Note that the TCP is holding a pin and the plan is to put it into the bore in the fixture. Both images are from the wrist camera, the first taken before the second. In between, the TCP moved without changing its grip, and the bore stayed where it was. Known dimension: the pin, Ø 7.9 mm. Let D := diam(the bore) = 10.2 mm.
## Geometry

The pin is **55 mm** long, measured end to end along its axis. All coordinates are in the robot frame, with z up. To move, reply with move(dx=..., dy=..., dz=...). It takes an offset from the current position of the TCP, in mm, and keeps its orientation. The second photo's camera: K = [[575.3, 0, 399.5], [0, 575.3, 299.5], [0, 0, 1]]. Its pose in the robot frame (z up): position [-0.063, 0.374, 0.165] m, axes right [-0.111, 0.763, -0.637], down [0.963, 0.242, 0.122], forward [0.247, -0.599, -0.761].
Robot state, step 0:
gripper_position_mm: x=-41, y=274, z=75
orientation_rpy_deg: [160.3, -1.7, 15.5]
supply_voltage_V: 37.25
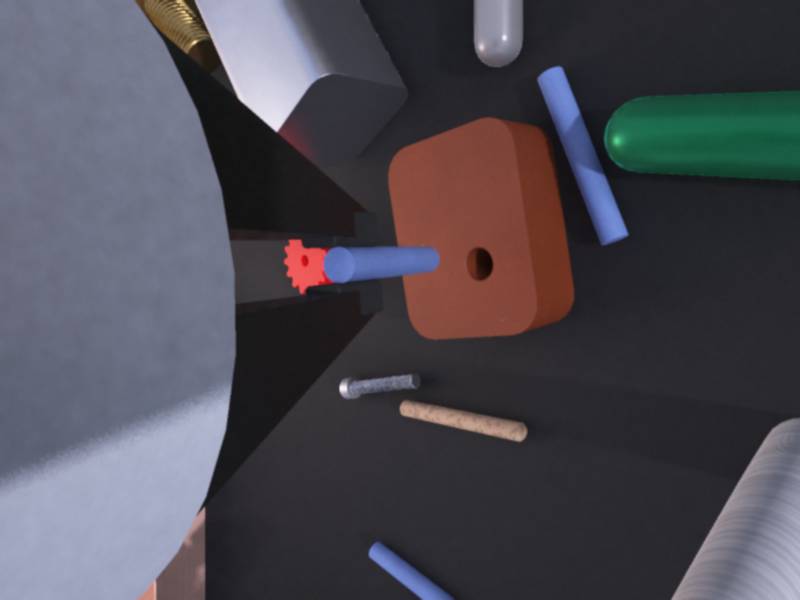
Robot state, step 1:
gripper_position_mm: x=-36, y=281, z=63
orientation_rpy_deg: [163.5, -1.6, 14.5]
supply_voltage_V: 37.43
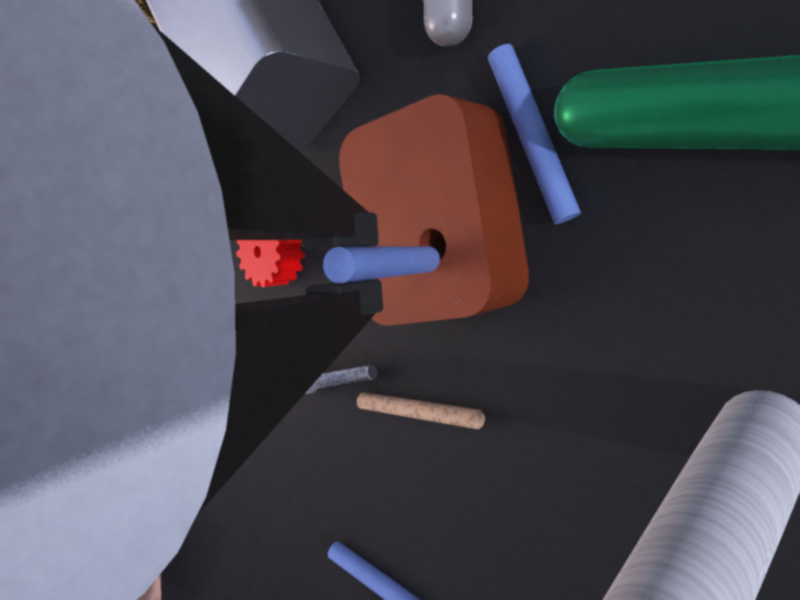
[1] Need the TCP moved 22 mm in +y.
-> move(dx=0, dy=22, dz=0)
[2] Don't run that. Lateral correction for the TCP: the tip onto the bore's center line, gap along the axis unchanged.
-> move(dx=-4, dy=0, dz=0)
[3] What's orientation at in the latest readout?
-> [163.5, -1.6, 14.5]
